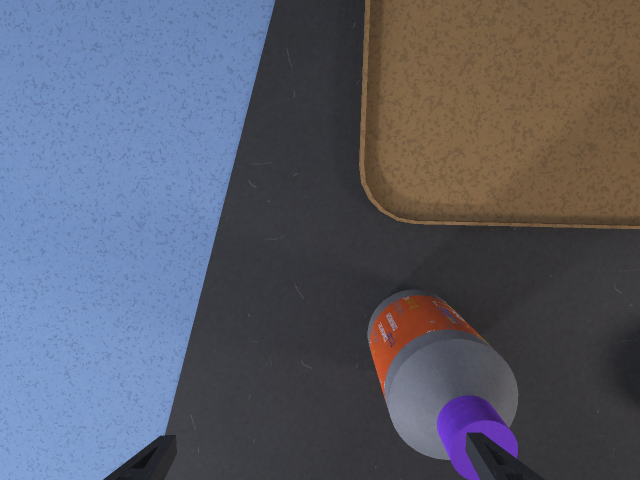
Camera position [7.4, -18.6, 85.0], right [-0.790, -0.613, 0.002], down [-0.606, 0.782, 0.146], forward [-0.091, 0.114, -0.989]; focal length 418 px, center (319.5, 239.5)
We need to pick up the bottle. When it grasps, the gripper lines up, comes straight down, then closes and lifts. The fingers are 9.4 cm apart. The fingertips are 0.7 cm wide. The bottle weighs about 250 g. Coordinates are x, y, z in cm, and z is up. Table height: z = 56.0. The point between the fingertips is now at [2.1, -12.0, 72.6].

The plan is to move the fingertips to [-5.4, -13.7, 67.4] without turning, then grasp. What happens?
It's held firmly, and lifts cleanly.

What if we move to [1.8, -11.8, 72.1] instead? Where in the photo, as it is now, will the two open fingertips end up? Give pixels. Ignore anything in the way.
[187, 443] and [466, 441]
